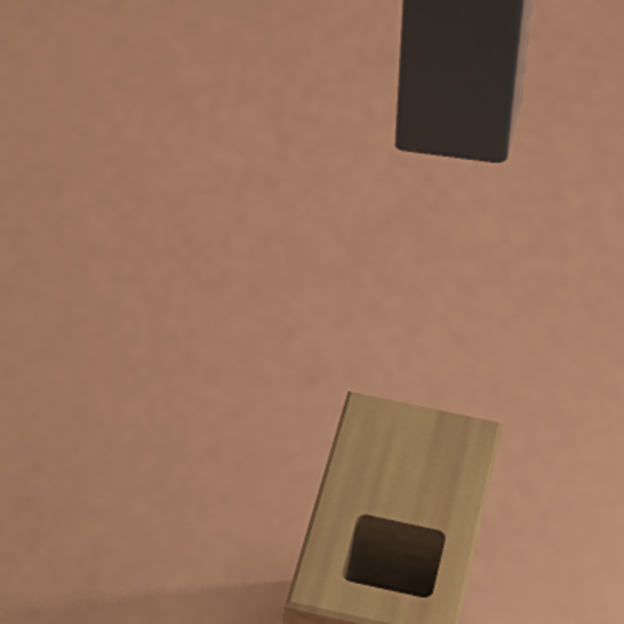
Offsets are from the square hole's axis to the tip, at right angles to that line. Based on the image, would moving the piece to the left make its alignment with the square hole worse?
Yes
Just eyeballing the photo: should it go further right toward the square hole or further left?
It should go further right.
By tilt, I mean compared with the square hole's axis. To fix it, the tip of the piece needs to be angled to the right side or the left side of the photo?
It needs to be angled to the left side.
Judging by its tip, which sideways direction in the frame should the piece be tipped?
Left
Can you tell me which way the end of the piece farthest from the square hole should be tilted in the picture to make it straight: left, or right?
Right
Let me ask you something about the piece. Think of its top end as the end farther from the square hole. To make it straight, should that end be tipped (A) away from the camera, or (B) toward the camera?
B
